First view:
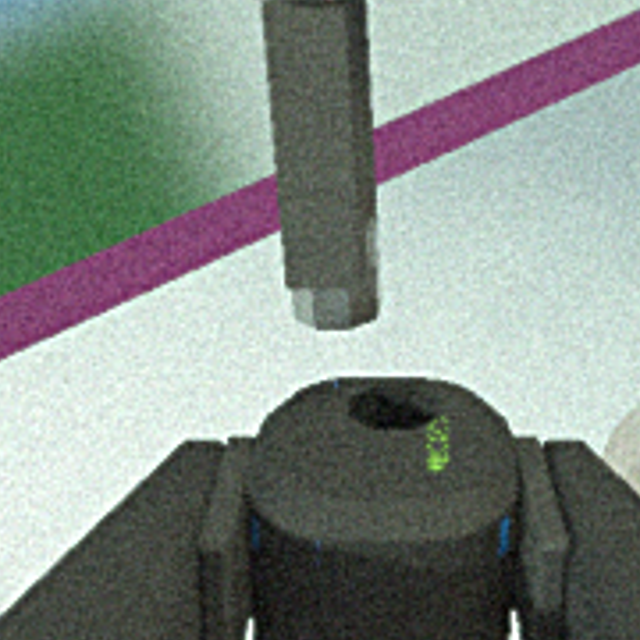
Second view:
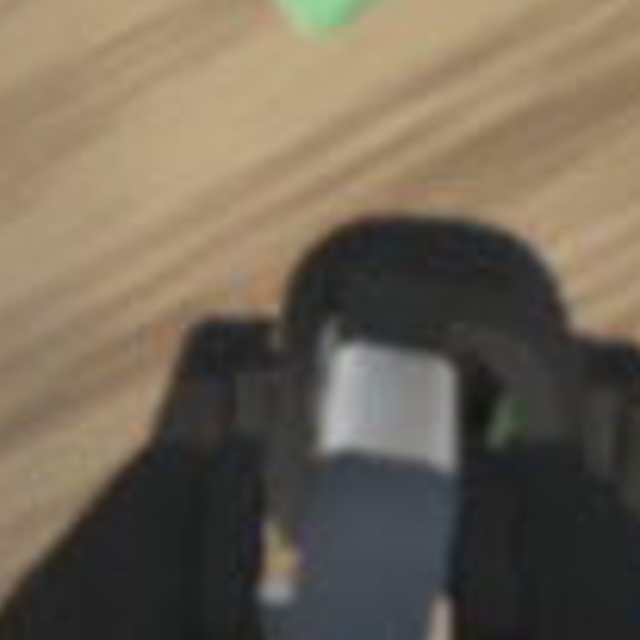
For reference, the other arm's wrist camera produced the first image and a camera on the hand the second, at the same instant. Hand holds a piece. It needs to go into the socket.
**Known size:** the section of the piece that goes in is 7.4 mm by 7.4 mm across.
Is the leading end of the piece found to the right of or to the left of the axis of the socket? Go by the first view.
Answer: left
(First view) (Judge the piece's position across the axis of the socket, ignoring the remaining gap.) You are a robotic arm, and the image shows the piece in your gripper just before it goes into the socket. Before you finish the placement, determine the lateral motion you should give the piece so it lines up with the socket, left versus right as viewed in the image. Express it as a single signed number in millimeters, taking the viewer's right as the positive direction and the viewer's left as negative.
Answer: +4.7 mm
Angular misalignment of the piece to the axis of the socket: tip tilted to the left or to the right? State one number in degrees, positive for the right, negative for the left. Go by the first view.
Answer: 3
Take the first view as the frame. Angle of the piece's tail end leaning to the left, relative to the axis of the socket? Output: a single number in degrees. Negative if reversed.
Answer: 3
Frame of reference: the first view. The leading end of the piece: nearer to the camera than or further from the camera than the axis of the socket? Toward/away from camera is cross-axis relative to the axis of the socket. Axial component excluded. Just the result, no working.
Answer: further
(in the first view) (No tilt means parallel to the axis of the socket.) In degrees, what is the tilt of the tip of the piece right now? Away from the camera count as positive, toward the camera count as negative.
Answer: -2°
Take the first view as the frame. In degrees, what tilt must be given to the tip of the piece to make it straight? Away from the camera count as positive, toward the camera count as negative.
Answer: +2°
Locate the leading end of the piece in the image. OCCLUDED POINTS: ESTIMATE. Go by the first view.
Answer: (338, 313)
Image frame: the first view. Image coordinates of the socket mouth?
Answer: (394, 407)
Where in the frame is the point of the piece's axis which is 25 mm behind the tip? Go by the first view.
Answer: (319, 27)
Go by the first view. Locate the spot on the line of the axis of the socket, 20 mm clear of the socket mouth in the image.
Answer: (394, 183)
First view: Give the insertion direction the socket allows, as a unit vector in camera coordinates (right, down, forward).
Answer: [-0.01, 0.94, 0.34]
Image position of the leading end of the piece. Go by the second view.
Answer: (380, 352)
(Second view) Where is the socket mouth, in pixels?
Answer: (443, 399)
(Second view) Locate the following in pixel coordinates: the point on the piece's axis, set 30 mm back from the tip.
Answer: (361, 558)
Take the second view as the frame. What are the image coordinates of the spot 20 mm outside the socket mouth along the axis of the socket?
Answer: (458, 537)
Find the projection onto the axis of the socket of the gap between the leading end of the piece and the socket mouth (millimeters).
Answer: 6.1 mm
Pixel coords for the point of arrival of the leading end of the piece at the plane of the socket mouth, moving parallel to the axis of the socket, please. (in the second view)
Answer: (378, 317)
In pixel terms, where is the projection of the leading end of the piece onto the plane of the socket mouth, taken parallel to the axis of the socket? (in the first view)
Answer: (339, 376)
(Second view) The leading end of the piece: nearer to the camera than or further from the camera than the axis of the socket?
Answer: nearer
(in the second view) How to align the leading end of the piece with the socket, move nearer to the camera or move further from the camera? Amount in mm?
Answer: further, 6.2 mm
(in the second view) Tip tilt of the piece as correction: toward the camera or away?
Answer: As correction, the tip should be tilted 2° toward the camera.
